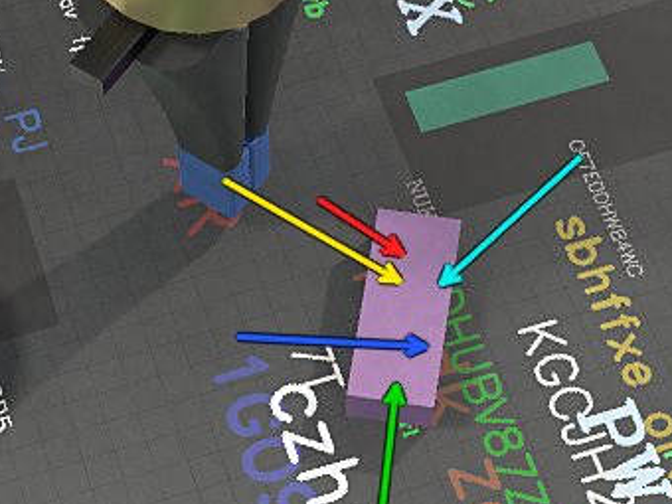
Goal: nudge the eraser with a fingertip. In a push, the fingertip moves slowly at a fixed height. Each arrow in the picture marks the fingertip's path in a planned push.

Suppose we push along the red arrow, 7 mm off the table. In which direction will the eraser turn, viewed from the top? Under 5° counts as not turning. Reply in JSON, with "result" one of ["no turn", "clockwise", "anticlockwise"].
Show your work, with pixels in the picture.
The push goes from (320, 200) to (401, 252).
In the picture, it goes mostly right.
The center of mass is at (404, 316).
The push's line passes above the center of mass.
Pushing right, above the center of mass, turns it clockwise.
Answer: {"result": "clockwise"}
